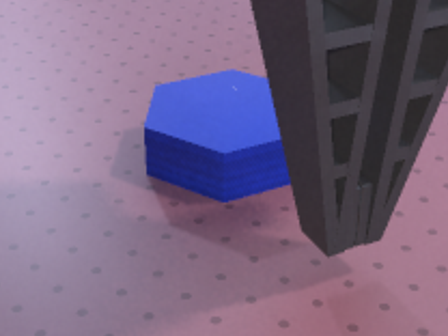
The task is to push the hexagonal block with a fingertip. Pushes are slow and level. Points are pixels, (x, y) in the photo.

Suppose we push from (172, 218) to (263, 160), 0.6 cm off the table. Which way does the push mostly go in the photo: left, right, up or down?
right

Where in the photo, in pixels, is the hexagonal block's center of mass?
(228, 131)

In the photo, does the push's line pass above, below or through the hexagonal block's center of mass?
Below it

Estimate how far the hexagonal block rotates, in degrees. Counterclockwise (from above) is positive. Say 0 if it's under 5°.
35
